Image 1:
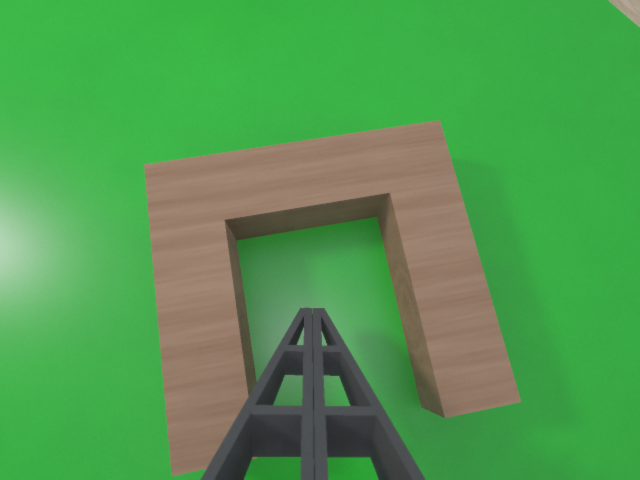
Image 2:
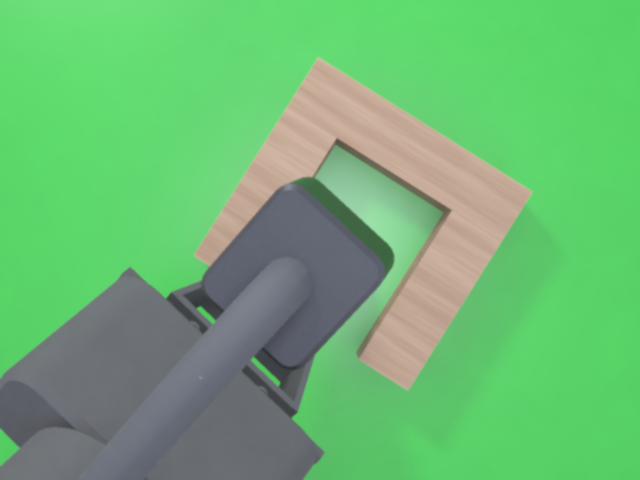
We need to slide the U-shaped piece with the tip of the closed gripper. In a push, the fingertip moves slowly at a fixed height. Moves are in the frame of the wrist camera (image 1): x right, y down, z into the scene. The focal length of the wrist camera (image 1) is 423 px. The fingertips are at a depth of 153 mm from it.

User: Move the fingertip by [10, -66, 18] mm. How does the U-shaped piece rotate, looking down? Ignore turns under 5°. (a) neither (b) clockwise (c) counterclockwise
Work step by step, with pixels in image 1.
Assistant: The push goes from [312, 312] to [338, 141].
In image 1, it goes mostly up.
The center of mass is at [316, 260].
The push's line passes through the center of mass.
Pushing up, through the center of mass, slides it with almost no turn.
Answer: a
